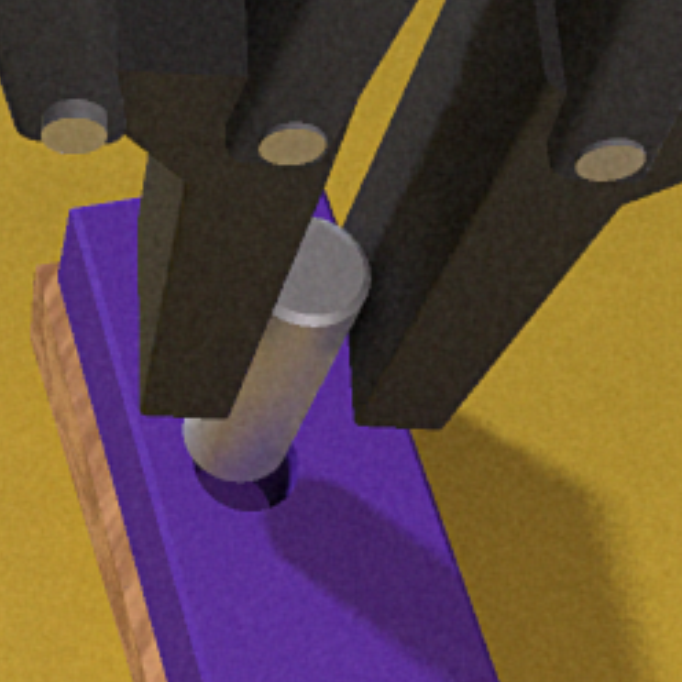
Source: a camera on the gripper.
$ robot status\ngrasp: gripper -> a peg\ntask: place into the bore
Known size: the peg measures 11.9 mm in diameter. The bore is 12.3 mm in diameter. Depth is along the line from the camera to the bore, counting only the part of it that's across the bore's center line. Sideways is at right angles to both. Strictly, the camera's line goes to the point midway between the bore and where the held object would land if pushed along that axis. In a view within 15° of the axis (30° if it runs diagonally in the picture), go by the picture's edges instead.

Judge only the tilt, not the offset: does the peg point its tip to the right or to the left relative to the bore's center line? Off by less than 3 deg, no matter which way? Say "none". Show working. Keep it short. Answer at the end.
Tip at (234, 436)
30 mm back along its center line: (290, 309)
If it were straight, that would be at (290, 309)
The difference has a component of 0.0 px to the right
At about 10.39 px/mm, that's 0.0 / 10.39 = 0.0 mm
Its tail end leans asin(0.0 / 30) = 0° that way
Final answer: none
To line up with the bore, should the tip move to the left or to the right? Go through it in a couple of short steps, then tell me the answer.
Tip at (234, 436), bore at (245, 462)
Gap along the axis ≈ 6.1 mm
Pushed straight in, it lands at (225, 457)
Its miss has a component of 20.7 px to the left
Scale that way ≈ 8.76 px/mm
Offset = 20.7 / 8.76 = 2.4 mm
Final answer: Right
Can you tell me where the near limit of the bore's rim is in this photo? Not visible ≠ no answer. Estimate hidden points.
(226, 506)
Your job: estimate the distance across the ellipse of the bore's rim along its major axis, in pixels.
108 px
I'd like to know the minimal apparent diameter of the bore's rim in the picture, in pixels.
95 px
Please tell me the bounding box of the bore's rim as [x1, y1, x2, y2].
[193, 414, 298, 511]
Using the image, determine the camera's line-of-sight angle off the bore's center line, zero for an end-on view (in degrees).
26 deg
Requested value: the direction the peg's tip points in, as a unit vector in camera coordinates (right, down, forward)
[-0.03, 0.43, 0.90]
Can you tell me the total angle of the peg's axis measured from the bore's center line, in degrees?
0 deg
